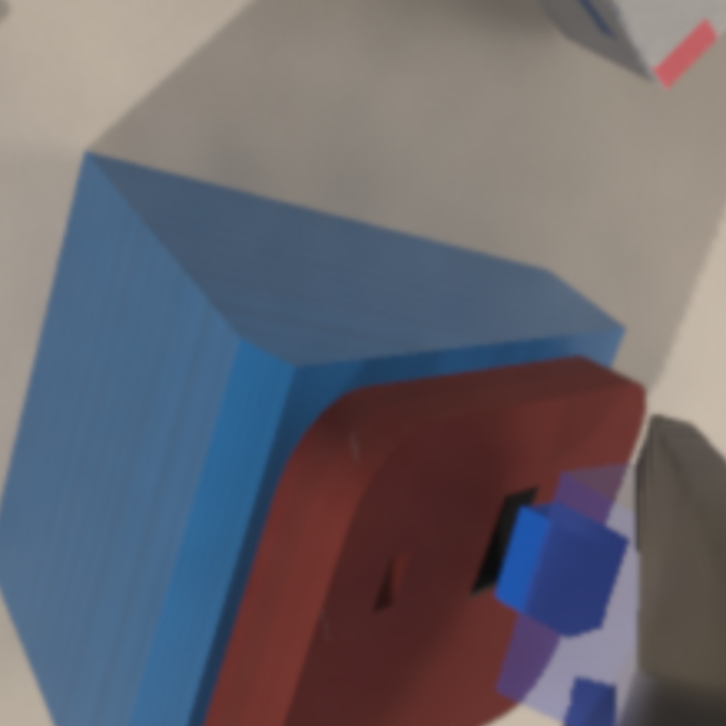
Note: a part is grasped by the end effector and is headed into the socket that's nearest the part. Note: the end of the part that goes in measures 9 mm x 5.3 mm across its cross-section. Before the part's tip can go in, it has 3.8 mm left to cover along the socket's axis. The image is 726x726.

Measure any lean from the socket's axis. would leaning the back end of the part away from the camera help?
yes
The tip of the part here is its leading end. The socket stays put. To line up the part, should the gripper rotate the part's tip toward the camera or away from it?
Rotate the tip 10° toward the camera.
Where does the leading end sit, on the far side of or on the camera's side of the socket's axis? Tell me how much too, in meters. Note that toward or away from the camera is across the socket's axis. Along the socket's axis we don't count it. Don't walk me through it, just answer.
0.005 m to the camera's side
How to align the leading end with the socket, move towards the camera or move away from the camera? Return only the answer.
Away
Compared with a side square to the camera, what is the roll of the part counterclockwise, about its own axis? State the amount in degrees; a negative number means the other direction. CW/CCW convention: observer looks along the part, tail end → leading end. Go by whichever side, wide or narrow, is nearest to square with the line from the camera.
+22
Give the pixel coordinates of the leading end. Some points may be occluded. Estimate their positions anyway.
(524, 548)
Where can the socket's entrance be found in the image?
(504, 541)
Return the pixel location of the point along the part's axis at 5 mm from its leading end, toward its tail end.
(567, 571)
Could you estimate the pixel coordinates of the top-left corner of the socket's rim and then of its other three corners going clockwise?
(505, 497), (537, 487), (502, 582), (470, 596)
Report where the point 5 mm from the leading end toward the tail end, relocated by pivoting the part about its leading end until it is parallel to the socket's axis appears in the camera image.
(571, 573)
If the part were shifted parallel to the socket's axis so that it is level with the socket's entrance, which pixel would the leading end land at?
(490, 530)
